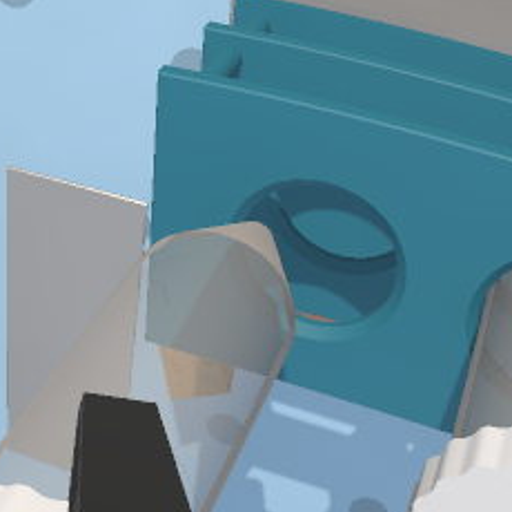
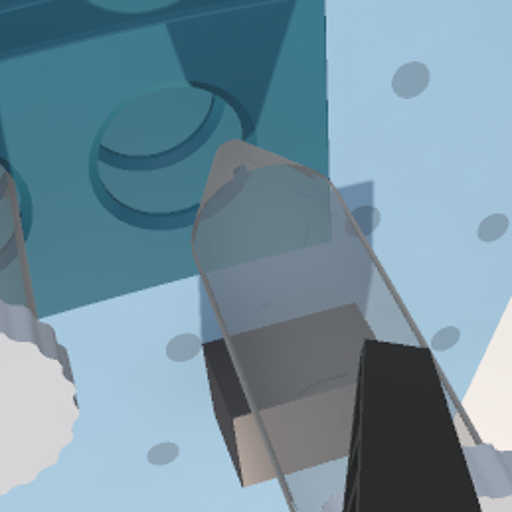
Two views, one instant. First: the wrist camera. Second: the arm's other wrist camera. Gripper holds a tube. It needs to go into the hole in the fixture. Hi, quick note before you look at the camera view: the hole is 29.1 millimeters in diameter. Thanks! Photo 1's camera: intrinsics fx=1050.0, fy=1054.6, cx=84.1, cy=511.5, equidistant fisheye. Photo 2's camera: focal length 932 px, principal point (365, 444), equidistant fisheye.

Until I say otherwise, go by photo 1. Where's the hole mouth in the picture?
(314, 263)

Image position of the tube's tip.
(254, 238)

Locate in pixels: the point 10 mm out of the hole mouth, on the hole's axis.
(300, 293)

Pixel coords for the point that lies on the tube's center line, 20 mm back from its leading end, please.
(220, 293)

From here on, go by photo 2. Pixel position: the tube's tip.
(232, 154)

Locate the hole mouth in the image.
(174, 158)

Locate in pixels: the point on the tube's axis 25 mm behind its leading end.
(268, 230)

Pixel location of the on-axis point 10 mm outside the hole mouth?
(185, 185)

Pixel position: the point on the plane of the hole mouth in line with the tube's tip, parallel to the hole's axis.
(232, 153)

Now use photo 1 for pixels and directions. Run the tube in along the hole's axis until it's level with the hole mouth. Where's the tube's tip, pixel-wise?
(255, 237)

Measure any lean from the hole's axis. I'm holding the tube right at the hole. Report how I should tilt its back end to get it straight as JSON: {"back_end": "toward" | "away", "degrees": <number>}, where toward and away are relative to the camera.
{"back_end": "away", "degrees": 3}

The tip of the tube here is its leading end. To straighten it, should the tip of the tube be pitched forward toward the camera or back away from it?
The tip should be pitched forward toward the camera.

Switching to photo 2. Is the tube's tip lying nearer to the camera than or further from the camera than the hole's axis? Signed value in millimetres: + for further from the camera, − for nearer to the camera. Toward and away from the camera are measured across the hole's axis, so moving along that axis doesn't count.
5.0
